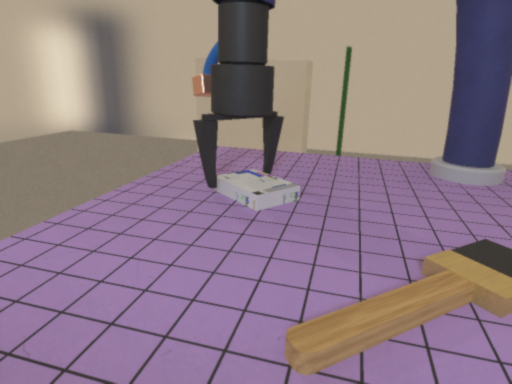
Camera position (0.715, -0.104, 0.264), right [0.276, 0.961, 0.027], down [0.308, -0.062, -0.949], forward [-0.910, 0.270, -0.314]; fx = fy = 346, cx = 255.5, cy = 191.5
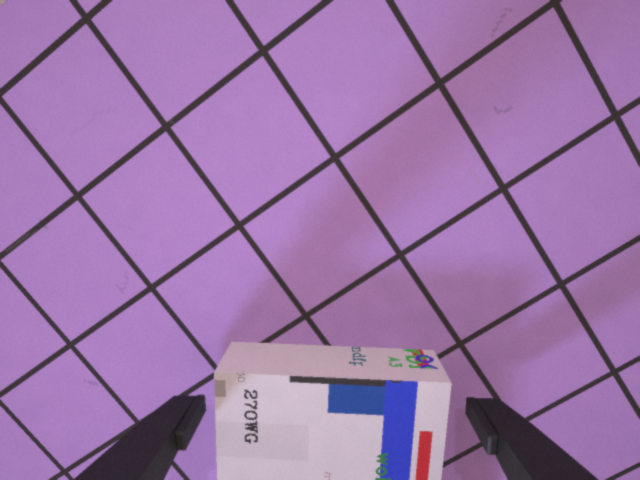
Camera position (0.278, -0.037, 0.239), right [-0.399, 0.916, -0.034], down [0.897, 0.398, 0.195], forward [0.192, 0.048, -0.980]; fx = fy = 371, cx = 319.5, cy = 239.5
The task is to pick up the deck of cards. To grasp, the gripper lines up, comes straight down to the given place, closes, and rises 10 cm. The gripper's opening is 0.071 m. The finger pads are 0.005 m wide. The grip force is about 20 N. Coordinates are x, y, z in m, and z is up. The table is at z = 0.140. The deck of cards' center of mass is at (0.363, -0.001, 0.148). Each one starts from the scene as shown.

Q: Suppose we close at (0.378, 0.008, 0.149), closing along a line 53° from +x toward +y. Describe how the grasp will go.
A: A finger hits the deck of cards on the way in.

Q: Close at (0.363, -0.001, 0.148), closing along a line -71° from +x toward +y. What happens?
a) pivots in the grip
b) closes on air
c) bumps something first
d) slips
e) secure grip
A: e

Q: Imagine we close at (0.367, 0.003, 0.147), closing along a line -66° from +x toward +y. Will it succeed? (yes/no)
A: yes

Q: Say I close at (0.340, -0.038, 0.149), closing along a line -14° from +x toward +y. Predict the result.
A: It slips out as the fingers close.

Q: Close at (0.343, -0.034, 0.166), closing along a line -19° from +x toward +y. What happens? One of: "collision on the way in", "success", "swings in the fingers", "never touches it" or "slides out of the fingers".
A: never touches it

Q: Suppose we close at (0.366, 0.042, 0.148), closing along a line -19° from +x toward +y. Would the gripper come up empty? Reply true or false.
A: true

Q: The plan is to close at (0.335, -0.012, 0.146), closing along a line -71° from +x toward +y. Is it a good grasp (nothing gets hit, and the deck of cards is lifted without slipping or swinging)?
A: Yes

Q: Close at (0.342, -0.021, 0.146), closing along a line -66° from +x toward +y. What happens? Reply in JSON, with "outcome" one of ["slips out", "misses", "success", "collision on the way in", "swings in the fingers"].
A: {"outcome": "collision on the way in"}
